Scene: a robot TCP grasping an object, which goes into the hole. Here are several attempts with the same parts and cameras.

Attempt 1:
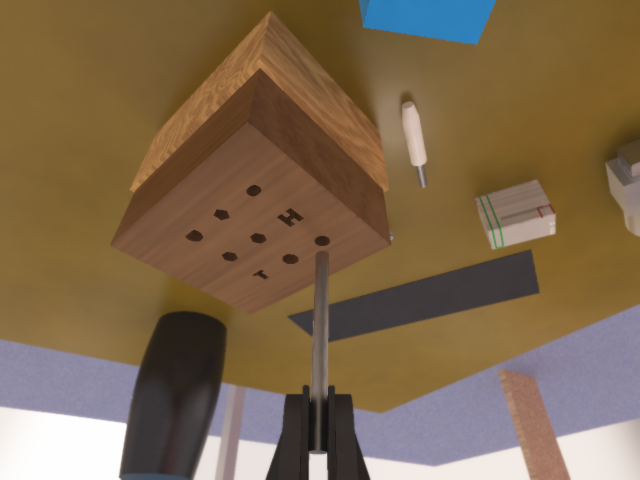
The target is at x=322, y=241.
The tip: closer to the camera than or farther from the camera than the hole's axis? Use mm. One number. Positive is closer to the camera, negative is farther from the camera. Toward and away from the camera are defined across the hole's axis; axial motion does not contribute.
-1.5
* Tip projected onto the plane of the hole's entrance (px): x=322, y=243
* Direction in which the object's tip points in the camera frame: [0.02, -0.76, 0.65]

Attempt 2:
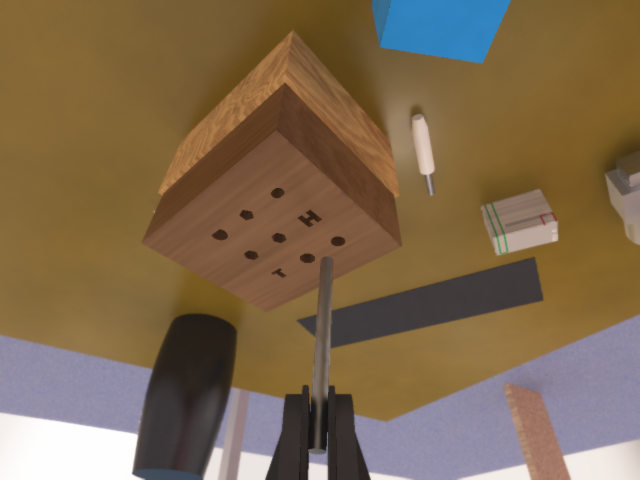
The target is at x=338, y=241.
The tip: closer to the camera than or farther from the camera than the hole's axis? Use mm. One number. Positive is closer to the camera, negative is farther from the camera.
3.3
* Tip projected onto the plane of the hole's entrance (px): x=327, y=235
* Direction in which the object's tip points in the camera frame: [0.05, -0.71, 0.70]

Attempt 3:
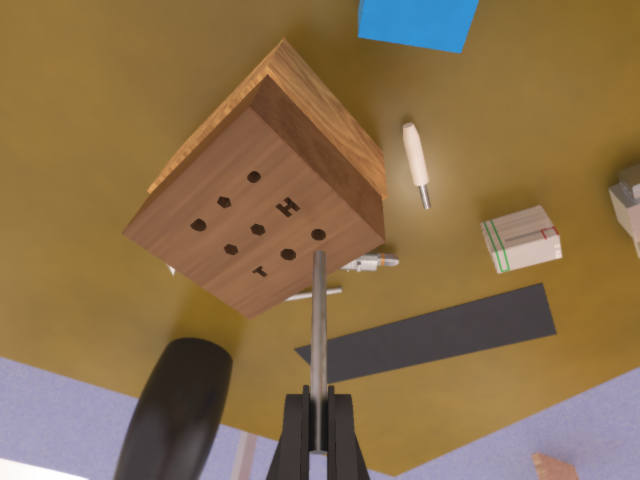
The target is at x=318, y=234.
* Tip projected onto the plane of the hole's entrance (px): x=321, y=235
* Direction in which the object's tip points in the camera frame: [0.01, -0.76, 0.65]

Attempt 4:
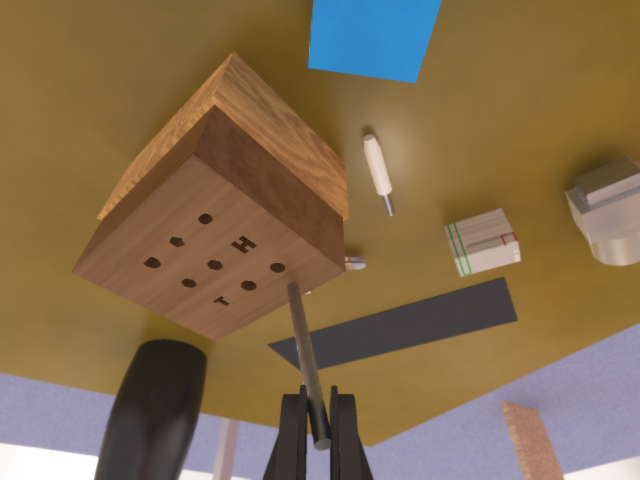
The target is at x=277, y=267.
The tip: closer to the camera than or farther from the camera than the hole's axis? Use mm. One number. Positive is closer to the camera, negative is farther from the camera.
-7.4
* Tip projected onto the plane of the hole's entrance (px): x=293, y=281
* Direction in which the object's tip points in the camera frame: [-0.18, -0.50, 0.85]

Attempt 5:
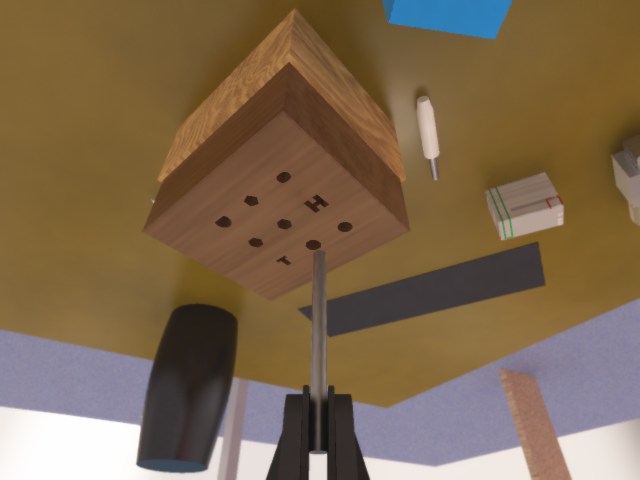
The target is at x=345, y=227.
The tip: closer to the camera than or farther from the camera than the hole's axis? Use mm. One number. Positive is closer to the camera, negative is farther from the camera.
1.2
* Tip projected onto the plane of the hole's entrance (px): x=319, y=225
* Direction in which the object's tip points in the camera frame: [0.01, -0.76, 0.65]

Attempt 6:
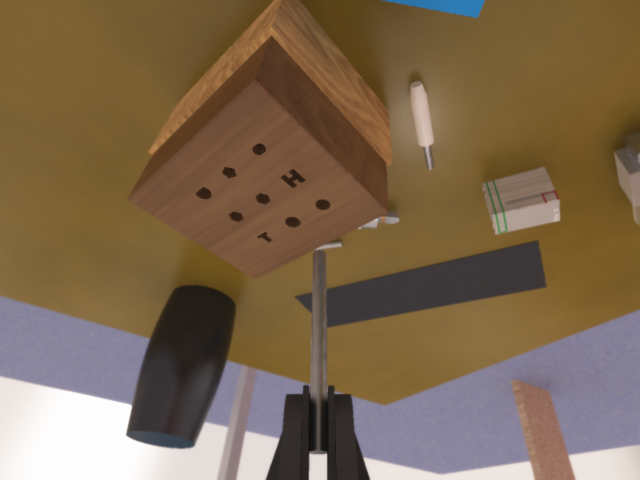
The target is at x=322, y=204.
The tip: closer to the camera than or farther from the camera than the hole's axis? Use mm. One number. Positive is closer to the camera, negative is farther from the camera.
-4.3
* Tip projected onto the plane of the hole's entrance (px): x=323, y=212
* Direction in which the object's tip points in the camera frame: [0.01, -0.76, 0.65]

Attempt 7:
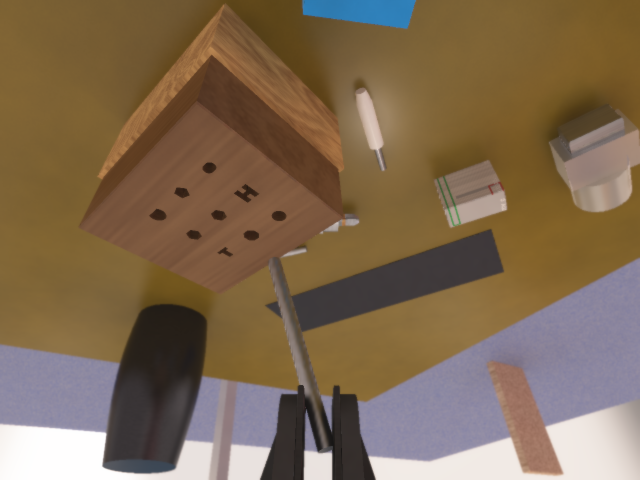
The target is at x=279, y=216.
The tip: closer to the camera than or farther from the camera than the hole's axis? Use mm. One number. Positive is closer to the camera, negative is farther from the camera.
-1.3
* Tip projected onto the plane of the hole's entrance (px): x=276, y=218
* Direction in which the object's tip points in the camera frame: [-0.29, -0.71, 0.64]

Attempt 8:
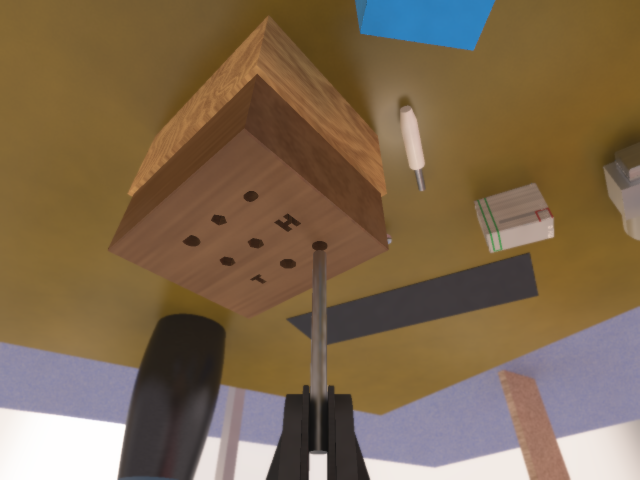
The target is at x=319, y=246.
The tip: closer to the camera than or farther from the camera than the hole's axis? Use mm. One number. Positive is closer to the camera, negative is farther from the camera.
0.0
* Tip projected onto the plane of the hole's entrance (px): x=319, y=246
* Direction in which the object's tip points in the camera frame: [0.01, -0.76, 0.65]
